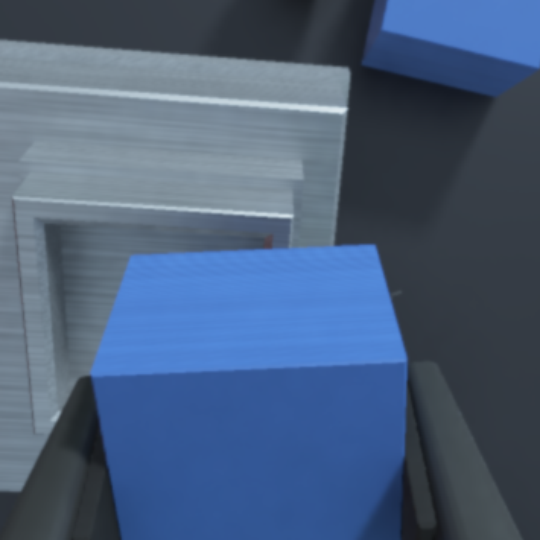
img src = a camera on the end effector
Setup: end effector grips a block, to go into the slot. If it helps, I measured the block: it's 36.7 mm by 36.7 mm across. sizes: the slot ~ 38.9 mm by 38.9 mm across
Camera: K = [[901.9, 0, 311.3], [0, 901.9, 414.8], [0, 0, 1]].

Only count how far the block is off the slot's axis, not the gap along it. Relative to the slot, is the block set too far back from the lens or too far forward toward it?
Too far forward toward the lens, 10.8 mm.

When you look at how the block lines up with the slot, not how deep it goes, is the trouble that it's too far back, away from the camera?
No

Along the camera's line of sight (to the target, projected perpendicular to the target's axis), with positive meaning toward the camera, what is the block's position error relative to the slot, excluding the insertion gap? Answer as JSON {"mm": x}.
{"mm": 10.8}

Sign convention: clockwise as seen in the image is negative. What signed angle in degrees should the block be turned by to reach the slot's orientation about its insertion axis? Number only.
-6

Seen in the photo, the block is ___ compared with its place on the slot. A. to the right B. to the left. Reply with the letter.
A

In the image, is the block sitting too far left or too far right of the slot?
Right
